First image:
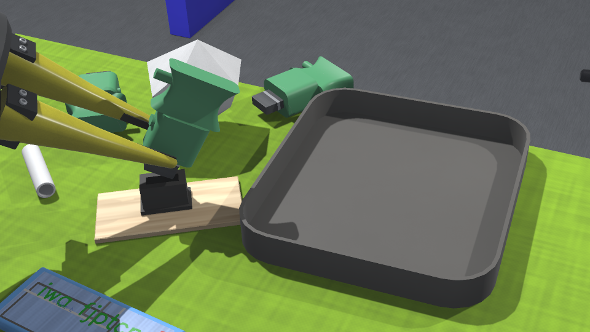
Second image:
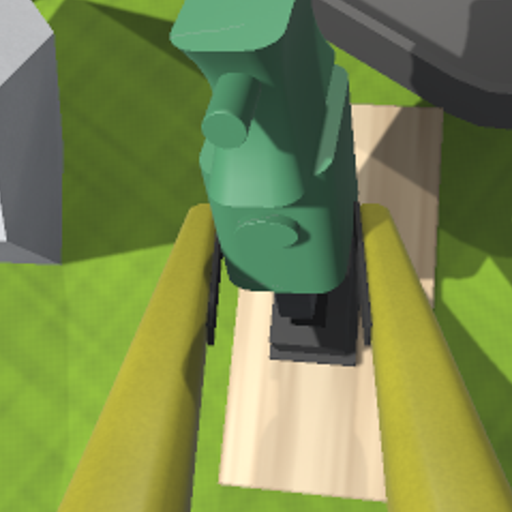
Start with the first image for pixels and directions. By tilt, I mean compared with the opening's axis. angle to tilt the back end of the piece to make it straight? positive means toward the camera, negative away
+2°

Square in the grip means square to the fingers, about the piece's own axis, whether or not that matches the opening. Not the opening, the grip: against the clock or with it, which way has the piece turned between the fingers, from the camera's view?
with

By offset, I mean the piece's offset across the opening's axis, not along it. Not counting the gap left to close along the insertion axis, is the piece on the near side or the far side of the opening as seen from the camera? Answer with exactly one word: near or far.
far

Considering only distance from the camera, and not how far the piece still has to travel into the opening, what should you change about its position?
Move it closer to the camera

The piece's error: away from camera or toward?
Away from the camera.

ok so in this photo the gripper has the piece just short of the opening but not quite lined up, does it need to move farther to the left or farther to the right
farther to the right

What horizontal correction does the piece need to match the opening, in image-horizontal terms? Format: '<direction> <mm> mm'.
right 2 mm

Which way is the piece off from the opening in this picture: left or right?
left

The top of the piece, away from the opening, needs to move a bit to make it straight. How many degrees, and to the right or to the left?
31° to the left

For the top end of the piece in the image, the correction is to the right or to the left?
left
